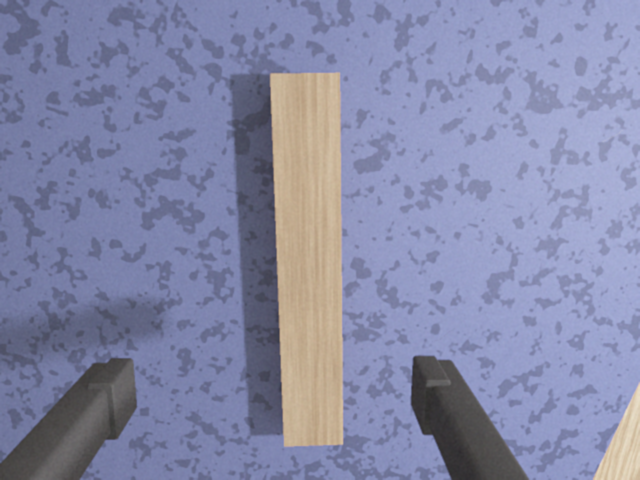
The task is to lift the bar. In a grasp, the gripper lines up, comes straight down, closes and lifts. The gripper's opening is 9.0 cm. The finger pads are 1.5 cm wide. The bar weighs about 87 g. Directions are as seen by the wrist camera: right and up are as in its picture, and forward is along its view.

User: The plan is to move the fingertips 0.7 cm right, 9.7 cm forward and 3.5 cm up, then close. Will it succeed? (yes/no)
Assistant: yes

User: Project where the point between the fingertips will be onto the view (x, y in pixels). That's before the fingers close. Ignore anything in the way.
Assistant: [304, 262]

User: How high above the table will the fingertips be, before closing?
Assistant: 1.5 cm
